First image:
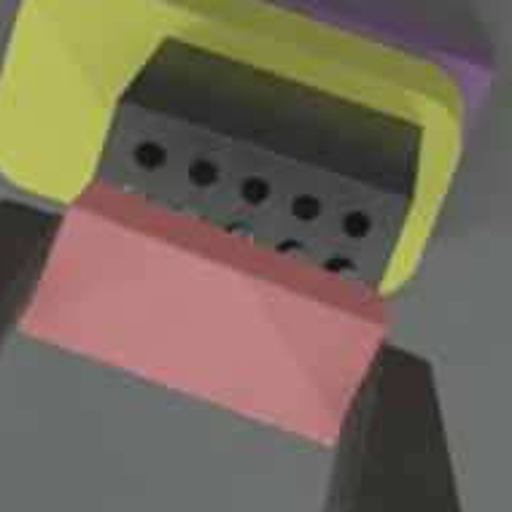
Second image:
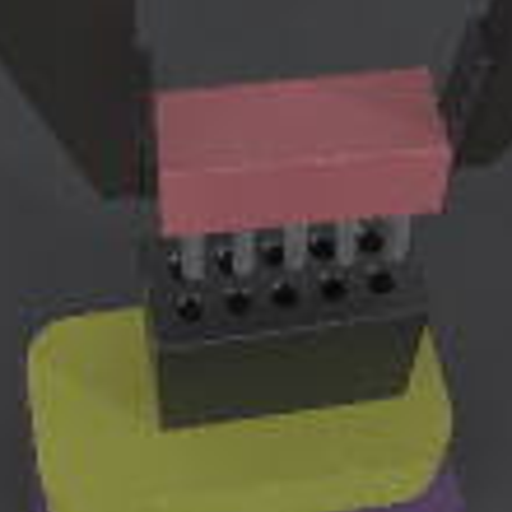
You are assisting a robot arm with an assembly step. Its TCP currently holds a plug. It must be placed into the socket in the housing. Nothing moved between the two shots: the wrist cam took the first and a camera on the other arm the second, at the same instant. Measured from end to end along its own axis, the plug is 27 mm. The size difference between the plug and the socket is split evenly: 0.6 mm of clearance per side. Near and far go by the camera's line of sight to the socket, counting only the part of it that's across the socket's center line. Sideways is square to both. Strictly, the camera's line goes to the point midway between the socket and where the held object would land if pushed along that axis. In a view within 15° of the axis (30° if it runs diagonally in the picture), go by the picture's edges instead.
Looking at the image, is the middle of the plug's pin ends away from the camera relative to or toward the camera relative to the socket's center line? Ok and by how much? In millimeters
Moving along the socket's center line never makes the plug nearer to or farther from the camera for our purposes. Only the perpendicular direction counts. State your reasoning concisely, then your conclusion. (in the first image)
The first image: leading end at (231, 262), socket at (245, 215)
The second image: leading end at (290, 244), socket at (280, 274)
Let g be the gap along the axis, d the offset away from the first image's camera, and s the offset to the right in the first image
s ≈ 0.6 mm
In the first image it looks 7.0 mm out along the axis: 0.43 g + 0.9 d = 7.0
In the second image it looks 4.9 mm out along the axis: 0.51 g - 0.83 d + 0.21 s = 4.9
Solving: g = 12.4 mm, d = 1.9 mm
=> Away, 1.9 mm
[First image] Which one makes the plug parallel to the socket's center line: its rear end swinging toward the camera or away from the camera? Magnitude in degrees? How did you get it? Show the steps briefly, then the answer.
If it were straight, the plug would be seen about 28° from end-on
It's seen about 18° from end-on
Its rear end leans 28 - 18 = 10° toward the camera, so its leading end points away from the camera
=> Away, 10 degrees
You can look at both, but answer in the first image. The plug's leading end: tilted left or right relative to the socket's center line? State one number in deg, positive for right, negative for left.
0
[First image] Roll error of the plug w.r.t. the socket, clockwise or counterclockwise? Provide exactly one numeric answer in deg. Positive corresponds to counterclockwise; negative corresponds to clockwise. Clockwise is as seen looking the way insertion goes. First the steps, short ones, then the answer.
Across its leading end, its midline runs from (112, 215) to (345, 307)
Matched to the socket, that would run from (109, 223) to (348, 300)
So it's rolled about 4° clockwise
=> -4
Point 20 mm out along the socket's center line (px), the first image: (221, 274)
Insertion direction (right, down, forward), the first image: [-0.06, -0.33, 0.94]
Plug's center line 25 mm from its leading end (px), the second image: (295, 131)
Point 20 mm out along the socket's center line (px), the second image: (287, 208)
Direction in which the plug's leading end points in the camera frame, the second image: [0.08, 0.61, 0.79]
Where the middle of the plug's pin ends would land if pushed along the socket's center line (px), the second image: (285, 283)
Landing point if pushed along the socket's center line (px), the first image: (245, 226)
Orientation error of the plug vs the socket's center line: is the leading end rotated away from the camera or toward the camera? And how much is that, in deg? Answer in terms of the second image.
Toward, 9 degrees
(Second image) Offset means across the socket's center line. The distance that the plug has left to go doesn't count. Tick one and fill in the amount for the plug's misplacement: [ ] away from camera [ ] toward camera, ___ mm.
Toward camera, 1.6 mm
